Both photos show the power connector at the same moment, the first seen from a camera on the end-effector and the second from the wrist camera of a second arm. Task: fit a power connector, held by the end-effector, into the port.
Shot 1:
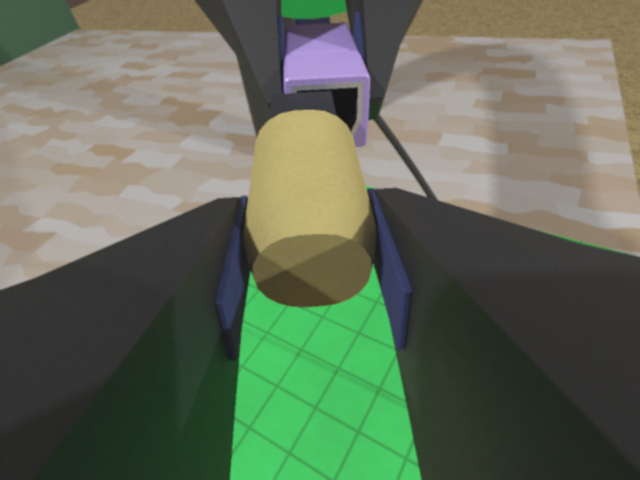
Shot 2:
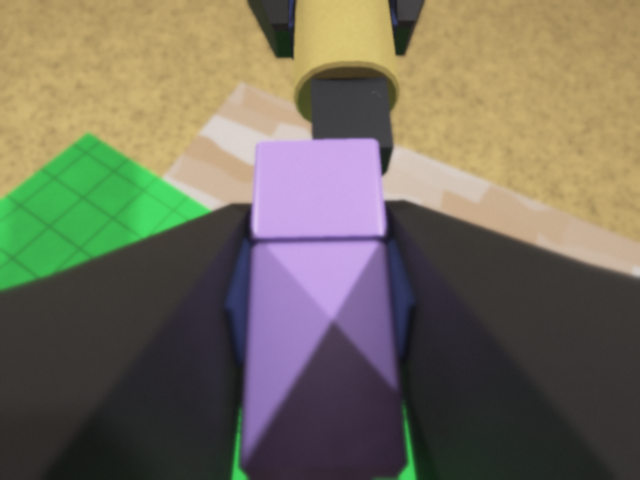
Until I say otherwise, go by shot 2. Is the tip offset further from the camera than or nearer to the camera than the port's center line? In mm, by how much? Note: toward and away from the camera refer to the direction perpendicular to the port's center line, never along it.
Further, 0.4 mm

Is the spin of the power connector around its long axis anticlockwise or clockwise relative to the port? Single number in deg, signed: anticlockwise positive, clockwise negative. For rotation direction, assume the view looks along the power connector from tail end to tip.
0
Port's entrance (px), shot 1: [327, 115]
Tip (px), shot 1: [302, 117]
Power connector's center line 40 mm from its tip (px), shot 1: [310, 232]
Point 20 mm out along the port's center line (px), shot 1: [335, 160]
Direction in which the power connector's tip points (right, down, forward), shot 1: [-0.05, -0.67, 0.74]
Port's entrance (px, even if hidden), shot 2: [317, 170]
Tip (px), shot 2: [350, 169]
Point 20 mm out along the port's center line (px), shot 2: [315, 81]
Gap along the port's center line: 0.2 mm
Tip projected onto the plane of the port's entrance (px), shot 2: [350, 170]
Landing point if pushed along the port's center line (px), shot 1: [302, 117]
